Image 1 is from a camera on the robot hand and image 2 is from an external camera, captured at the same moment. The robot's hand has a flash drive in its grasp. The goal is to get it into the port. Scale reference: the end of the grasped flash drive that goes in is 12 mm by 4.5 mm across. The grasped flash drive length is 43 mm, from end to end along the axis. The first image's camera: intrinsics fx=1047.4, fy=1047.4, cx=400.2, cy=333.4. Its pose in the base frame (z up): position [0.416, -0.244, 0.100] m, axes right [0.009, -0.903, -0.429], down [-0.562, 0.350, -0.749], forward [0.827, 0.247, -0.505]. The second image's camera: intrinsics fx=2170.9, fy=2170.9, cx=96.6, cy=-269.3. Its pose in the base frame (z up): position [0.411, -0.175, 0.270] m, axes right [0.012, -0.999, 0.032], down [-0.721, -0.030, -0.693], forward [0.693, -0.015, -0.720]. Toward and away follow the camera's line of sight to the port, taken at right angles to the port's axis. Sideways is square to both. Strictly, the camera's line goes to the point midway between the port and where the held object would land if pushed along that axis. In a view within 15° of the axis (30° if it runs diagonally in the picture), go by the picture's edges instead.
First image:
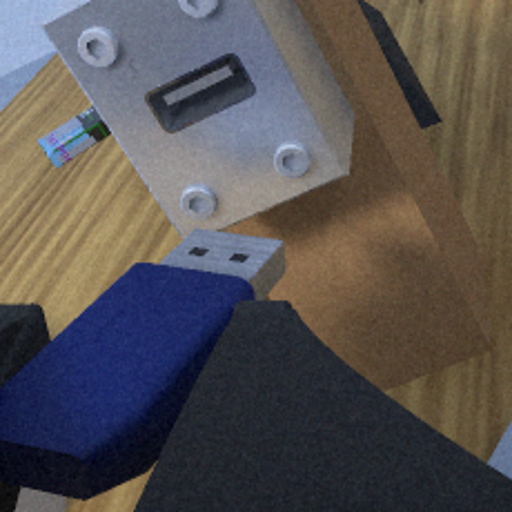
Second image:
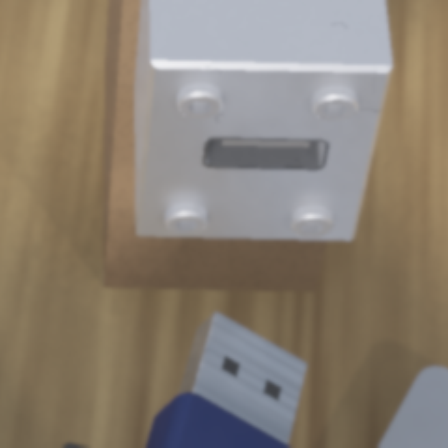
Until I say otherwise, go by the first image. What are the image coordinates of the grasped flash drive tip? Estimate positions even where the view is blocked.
(241, 249)

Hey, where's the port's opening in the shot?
(200, 94)

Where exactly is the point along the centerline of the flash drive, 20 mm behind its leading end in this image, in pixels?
(162, 334)

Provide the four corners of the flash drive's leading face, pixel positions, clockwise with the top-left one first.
(194, 227), (284, 239), (287, 272), (199, 259)

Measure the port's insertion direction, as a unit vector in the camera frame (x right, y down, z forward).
[0.00, -0.56, 0.83]

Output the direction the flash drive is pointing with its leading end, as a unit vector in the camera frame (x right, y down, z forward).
[0.30, -0.52, 0.80]

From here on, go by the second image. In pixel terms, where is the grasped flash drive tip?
(252, 345)

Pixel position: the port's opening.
(265, 153)

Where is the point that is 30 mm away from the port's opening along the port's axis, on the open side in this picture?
(280, 409)

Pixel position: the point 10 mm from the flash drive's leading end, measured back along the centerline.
(232, 420)

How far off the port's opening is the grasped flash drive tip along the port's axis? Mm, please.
15 mm

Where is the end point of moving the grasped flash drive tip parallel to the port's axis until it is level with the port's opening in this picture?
(246, 227)

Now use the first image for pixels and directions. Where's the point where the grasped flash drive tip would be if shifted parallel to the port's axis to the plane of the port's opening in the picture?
(255, 195)

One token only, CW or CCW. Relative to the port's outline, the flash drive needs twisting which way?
CCW

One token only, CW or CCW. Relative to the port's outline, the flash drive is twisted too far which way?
CW

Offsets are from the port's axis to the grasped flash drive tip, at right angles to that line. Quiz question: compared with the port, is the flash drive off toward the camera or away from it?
Away from it

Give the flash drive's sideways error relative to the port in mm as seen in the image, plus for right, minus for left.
+11 mm

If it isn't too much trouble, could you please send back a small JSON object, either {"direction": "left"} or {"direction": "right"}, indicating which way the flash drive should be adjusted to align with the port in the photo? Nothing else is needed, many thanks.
{"direction": "left"}

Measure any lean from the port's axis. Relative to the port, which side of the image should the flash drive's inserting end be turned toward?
Left

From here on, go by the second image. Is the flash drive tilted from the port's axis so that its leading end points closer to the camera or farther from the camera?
farther

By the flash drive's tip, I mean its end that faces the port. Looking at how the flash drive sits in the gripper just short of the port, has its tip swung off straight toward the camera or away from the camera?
Its tip has swung 10° away from the camera.

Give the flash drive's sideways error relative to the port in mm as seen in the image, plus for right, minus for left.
-3 mm

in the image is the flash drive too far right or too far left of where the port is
too far left
